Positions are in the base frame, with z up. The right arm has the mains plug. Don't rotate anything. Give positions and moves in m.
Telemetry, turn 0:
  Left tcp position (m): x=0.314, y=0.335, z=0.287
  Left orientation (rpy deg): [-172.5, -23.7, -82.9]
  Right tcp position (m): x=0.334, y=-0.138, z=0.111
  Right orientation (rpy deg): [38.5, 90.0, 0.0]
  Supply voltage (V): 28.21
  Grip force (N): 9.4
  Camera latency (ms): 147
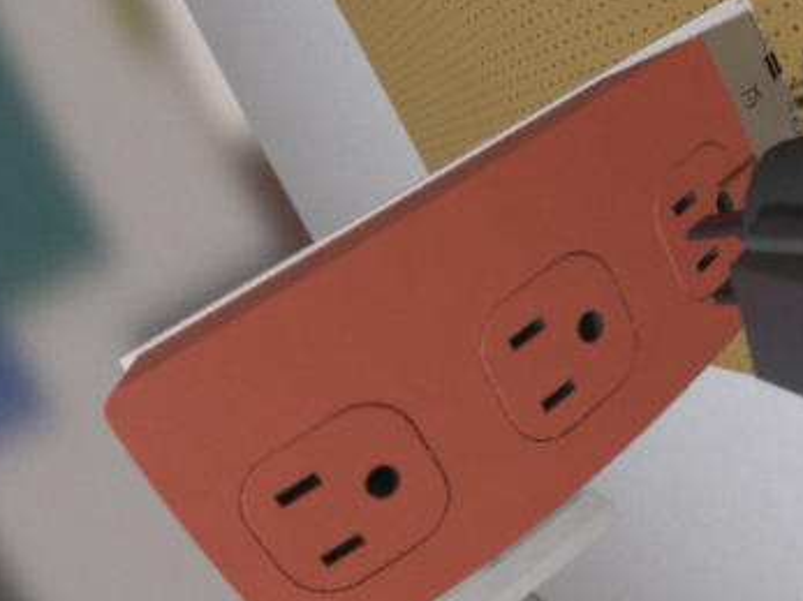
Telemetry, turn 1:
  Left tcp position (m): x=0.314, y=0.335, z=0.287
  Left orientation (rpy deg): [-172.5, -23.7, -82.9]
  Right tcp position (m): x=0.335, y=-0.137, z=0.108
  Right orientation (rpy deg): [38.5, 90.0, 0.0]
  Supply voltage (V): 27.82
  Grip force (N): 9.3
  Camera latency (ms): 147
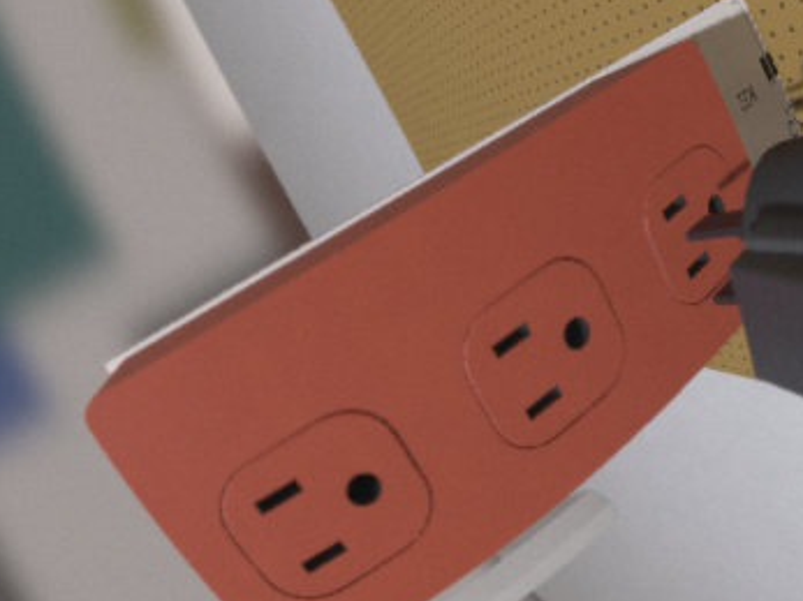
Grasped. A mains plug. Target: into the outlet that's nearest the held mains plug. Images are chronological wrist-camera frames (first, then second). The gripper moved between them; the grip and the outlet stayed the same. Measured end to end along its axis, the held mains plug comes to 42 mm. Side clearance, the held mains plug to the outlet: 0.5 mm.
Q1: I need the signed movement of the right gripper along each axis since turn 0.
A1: x=0.001, y=0.001, z=-0.003
